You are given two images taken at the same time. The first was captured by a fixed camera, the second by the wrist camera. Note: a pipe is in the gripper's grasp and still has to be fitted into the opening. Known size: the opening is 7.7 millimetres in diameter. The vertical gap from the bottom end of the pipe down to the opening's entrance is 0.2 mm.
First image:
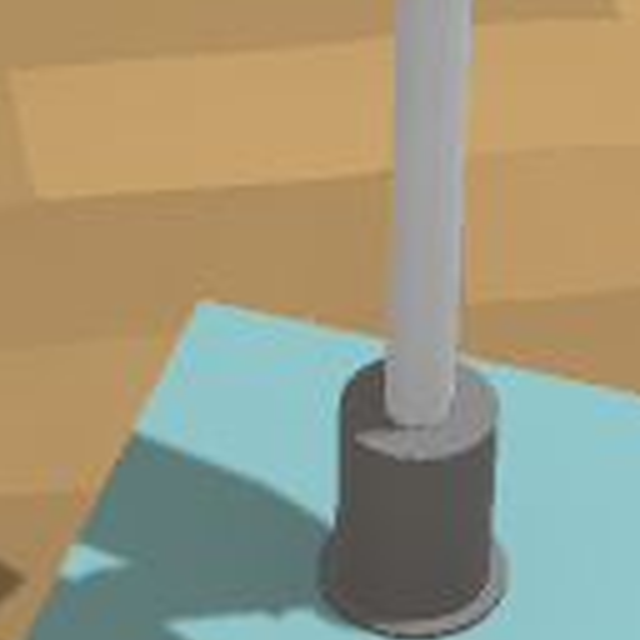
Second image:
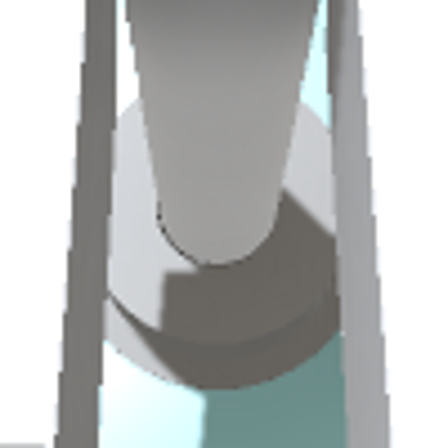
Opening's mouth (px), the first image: [418, 405]
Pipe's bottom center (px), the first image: [418, 404]
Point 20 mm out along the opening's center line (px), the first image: [424, 260]
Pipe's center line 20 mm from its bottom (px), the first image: [424, 260]
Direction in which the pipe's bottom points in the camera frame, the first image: [-0.01, 0.68, 0.73]
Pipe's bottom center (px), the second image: [218, 204]
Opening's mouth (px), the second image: [216, 205]
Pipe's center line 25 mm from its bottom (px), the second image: [218, 166]
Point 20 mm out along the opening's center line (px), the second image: [216, 175]
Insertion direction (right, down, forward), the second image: [0.01, 0.18, 0.98]
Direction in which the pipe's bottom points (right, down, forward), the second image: [0.01, 0.18, 0.98]
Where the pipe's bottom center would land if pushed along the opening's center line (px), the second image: [218, 205]
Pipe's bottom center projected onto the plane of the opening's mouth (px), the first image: [418, 406]
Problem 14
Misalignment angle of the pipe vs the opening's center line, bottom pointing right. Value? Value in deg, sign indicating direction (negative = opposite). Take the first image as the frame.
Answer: 0
